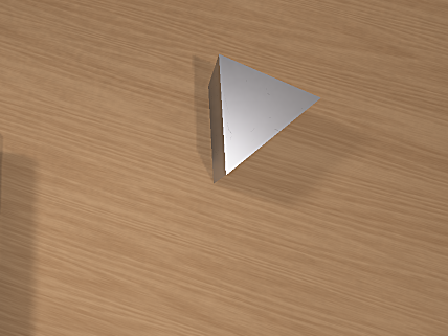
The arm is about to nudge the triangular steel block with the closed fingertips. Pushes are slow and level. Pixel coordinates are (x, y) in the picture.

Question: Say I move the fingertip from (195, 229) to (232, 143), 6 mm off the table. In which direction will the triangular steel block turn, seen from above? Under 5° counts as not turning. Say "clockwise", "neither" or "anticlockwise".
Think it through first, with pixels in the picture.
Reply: In the picture, it goes mostly up.
The center of mass is at (245, 119). Projected to the push's height, it's at (239, 127).
The push's line passes through the center of mass.
Pushing up, through the center of mass, slides it with almost no turn.
Answer: neither
